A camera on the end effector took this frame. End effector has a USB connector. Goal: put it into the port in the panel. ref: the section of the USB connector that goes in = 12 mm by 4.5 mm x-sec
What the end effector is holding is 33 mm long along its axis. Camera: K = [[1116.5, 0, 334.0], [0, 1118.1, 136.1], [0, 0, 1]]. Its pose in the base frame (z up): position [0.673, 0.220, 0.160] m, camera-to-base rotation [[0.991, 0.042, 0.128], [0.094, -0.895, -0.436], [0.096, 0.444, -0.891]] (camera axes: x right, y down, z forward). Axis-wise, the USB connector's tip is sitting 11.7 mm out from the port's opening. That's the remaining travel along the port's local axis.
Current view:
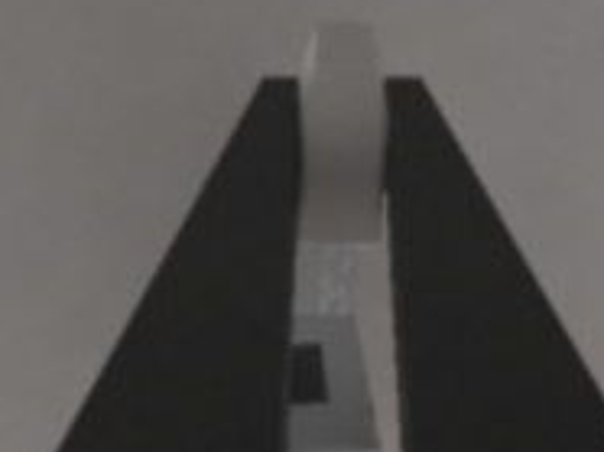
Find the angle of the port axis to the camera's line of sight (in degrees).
52°
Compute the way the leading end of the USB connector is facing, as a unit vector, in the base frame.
[0.06, -1.00, 0.00]
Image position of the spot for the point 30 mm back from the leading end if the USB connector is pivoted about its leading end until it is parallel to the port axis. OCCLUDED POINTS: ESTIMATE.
(330, 69)
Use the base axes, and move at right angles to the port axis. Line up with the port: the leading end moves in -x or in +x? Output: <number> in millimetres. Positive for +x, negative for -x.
-3.9
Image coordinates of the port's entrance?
(306, 372)
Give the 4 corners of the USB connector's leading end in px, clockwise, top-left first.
(317, 262), (352, 263), (353, 317), (316, 316)
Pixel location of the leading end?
(334, 289)
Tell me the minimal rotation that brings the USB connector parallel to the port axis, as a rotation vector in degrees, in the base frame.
[0, 0, 3]
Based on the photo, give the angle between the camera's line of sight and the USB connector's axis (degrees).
56°
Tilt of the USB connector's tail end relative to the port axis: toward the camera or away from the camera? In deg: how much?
0°
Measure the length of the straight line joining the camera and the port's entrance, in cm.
14.8 cm
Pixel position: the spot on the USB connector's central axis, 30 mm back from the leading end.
(344, 69)
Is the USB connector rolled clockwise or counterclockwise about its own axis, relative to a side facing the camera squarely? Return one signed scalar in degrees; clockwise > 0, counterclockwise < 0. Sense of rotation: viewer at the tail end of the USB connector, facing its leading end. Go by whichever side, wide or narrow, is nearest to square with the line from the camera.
-1
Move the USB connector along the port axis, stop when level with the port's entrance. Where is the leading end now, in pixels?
(336, 363)
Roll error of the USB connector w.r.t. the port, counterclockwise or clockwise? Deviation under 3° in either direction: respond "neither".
clockwise
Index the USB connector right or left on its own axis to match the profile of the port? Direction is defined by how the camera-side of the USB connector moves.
right
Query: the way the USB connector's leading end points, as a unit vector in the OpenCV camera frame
[-0.04, 0.90, 0.44]
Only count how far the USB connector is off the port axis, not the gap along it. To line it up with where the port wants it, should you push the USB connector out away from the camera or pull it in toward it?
Pull in
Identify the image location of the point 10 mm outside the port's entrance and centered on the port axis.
(304, 308)
